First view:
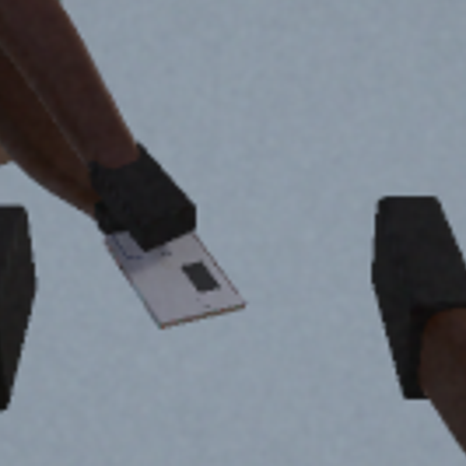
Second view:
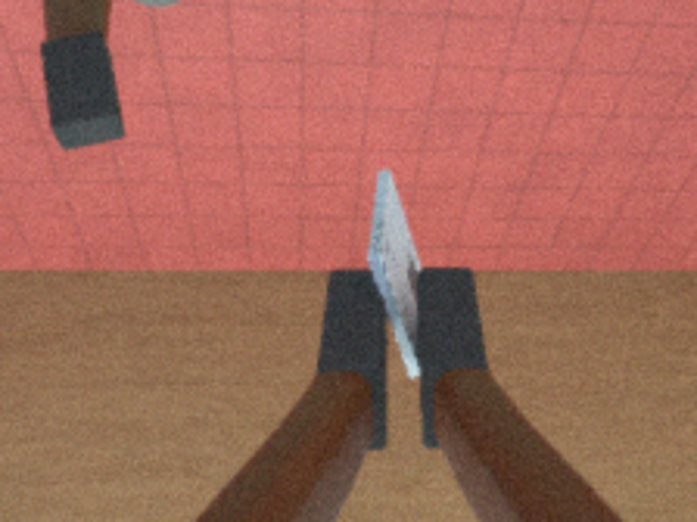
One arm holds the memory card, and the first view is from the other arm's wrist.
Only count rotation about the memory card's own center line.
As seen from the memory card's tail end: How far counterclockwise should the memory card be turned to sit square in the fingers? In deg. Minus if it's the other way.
-15
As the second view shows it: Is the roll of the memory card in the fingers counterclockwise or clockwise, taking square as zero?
counterclockwise
